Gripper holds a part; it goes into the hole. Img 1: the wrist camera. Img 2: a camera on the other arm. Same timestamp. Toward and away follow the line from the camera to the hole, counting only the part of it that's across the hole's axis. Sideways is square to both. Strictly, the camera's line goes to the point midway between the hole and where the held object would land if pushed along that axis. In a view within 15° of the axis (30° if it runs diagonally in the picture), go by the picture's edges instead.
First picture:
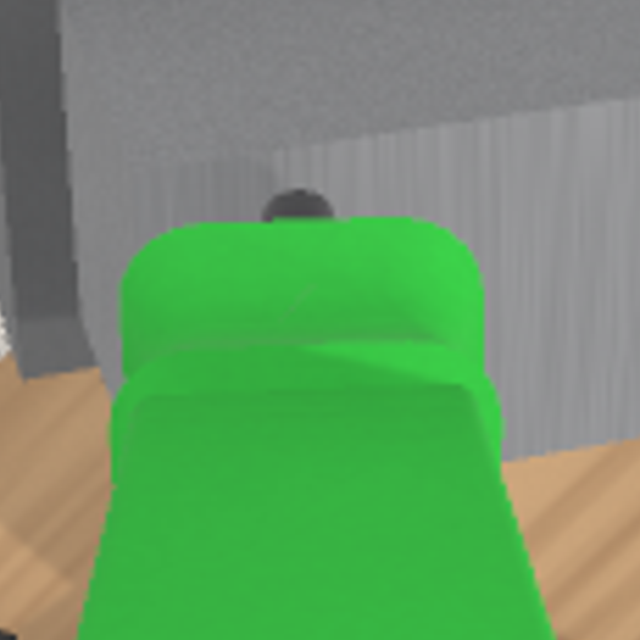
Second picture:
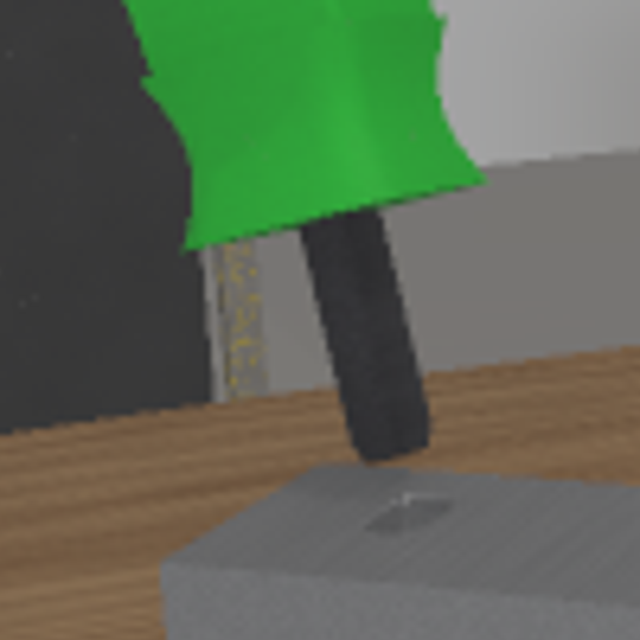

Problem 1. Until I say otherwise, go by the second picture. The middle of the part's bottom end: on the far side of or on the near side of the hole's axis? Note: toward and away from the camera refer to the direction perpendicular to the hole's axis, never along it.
far side

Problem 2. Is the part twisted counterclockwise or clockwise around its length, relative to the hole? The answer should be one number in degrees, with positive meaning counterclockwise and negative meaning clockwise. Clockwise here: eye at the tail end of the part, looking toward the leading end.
0

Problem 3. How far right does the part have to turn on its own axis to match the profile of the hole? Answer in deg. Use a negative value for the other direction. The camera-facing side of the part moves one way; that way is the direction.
0

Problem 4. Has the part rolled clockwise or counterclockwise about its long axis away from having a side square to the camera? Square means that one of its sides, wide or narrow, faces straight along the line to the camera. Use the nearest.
clockwise

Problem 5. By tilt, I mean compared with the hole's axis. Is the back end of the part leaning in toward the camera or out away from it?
away

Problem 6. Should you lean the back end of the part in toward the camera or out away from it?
toward
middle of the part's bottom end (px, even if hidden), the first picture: (299, 243)
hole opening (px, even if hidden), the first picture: (345, 295)
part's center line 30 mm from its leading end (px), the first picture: (308, 520)
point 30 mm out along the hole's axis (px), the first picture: (497, 605)
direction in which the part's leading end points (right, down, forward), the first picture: [-0.04, -0.53, 0.84]
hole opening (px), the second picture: (407, 513)
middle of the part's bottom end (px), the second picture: (397, 455)
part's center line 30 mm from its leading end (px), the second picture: (301, 67)
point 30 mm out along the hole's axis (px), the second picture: (377, 106)
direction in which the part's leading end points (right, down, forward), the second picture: [0.24, 0.95, 0.18]
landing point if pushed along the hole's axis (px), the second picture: (399, 487)
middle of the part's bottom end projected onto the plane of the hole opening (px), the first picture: (288, 220)

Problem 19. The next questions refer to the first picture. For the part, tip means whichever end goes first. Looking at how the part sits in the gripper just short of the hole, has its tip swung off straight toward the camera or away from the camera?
Its tip has swung 11° away from the camera.

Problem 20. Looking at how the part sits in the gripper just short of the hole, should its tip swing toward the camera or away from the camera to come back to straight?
Its tip should swing 11° toward the camera.

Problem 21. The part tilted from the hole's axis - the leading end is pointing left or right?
right
